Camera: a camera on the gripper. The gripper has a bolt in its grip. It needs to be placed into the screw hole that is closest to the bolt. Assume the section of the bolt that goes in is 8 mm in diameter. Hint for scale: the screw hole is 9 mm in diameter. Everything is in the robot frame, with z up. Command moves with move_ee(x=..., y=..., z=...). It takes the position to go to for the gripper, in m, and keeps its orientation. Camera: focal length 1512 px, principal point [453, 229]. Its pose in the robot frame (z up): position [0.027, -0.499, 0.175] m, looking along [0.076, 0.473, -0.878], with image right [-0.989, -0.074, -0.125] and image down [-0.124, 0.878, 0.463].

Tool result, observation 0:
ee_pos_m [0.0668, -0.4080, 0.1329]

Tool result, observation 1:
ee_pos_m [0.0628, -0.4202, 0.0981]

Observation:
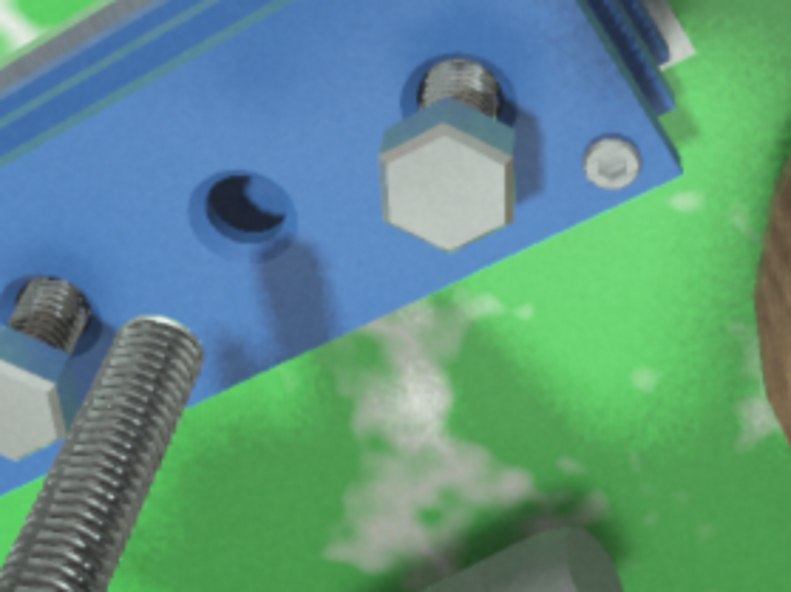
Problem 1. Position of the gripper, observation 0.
[0.0668, -0.4080, 0.1329]
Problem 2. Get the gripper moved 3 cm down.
move_ee(x=0.0628, y=-0.4202, z=0.0681)
